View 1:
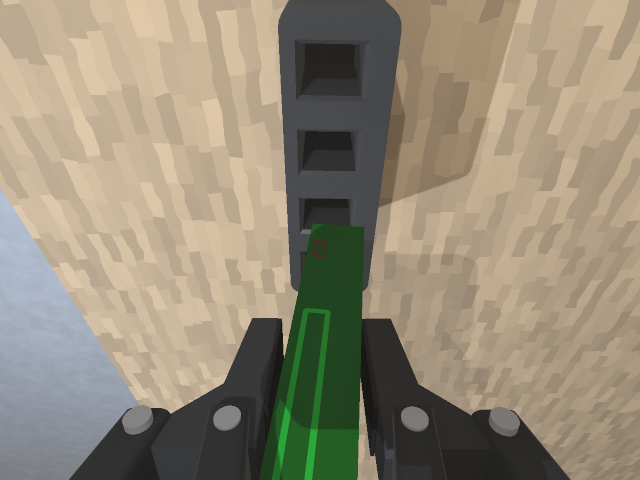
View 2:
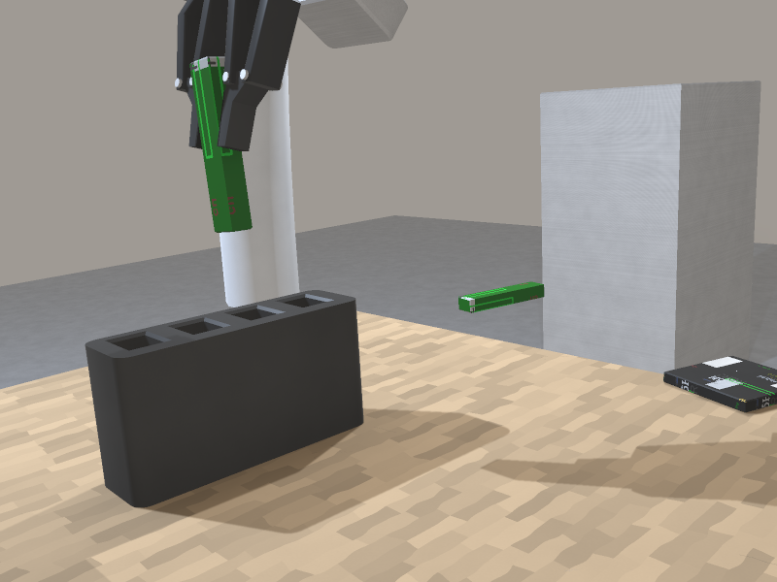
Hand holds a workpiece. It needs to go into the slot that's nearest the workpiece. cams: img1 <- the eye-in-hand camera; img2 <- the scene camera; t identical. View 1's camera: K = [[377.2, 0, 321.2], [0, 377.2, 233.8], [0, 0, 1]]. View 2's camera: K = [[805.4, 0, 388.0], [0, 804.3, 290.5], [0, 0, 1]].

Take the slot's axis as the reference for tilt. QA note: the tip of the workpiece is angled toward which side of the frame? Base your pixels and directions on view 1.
Right

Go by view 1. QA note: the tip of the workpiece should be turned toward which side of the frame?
Left

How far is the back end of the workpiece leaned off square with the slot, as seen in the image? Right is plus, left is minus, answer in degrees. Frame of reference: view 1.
-6°

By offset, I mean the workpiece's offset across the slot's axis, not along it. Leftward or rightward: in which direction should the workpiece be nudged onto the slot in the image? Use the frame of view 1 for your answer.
Leftward

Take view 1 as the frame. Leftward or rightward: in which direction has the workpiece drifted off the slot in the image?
Rightward

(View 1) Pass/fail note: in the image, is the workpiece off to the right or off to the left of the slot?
Off to the right

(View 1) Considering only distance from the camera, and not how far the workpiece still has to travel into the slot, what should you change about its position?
Move it closer to the camera

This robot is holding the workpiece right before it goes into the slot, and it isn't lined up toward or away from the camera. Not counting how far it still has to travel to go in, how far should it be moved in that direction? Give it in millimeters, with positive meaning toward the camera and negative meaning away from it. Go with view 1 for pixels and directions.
+9.3 mm
